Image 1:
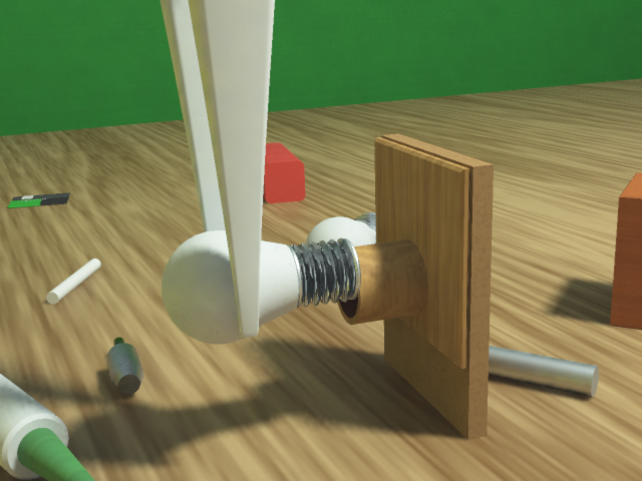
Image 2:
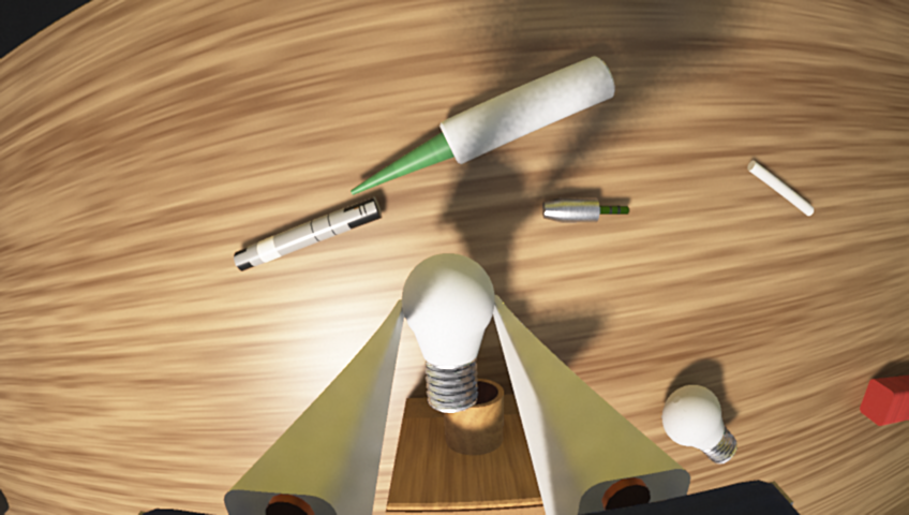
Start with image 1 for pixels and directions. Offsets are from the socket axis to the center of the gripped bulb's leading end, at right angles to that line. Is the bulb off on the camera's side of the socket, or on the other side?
the camera's side

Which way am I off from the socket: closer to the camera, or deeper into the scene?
Closer to the camera.

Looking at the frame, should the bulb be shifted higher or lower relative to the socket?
Lower

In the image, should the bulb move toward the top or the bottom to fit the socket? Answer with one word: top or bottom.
bottom
